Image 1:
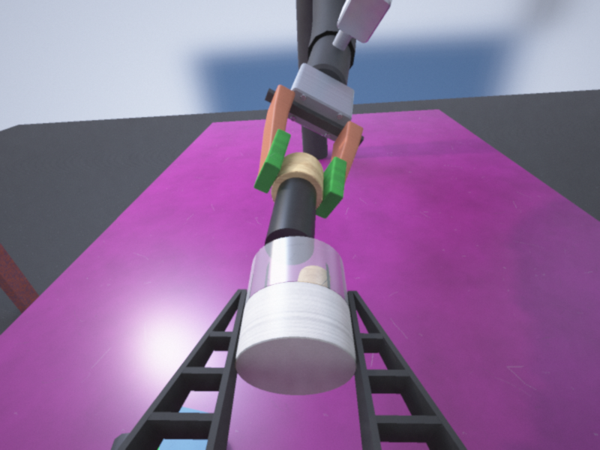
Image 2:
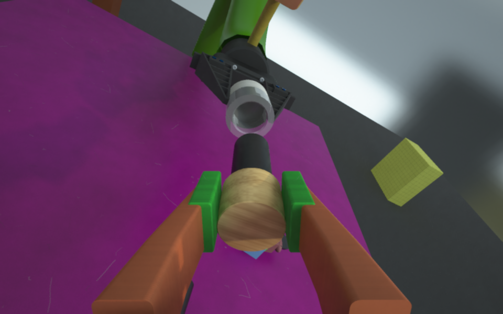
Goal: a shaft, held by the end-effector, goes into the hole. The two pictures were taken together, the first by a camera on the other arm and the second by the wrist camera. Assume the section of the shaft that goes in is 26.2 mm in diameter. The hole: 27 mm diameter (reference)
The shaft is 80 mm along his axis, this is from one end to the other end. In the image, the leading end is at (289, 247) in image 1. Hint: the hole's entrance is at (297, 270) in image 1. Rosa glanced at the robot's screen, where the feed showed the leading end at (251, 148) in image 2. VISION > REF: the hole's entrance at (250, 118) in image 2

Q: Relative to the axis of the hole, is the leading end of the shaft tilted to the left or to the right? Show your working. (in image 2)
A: Leading end at (251, 148)
50 mm back along its center line: (251, 190)
If it were straight, that would be at (257, 190)
The difference has a component of 5.7 px to the left
At about 1.7 px/mm, that's 5.7 / 1.7 = 3.4 mm
Its rear end leans asin(3.4 / 50) = 4° that way, so its leading end points to the right
=> right

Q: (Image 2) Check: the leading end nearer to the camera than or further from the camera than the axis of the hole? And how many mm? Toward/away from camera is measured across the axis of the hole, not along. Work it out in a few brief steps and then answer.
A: Image 2: leading end at (251, 148), hole at (250, 118)
Image 1: leading end at (289, 247), hole at (297, 270)
Let g be the gap along the axis, d the offset away from image 2's camera, and s the offset to the right in image 2
s ≈ -2.5 mm
In image 2 it looks 22.4 mm out along the axis: 0.39 g + 0.92 d + 0.01 s = 22.4
In image 1 it looks 11.8 mm out along the axis: 0.74 g - 0.57 d + 0.36 s = 11.8
Solving: g = 27.1 mm, d = 12.9 mm
=> further, 12.9 mm
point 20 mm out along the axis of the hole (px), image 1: (298, 239)
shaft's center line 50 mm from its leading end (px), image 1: (296, 196)
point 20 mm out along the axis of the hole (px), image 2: (251, 128)
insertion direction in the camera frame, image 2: [-0.07, -0.51, 0.86]
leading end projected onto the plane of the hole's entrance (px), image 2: (249, 133)
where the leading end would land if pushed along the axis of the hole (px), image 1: (287, 288)

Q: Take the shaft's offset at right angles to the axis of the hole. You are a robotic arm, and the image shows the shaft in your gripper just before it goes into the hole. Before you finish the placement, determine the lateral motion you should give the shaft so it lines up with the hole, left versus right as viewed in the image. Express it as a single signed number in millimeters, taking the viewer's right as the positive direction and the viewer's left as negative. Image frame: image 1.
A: +4.5 mm

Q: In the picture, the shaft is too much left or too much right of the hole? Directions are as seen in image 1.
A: Too much left

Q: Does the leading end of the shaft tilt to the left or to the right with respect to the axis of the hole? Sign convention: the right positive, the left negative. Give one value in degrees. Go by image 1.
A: -4

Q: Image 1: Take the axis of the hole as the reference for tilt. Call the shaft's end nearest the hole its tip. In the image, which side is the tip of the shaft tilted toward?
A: Left
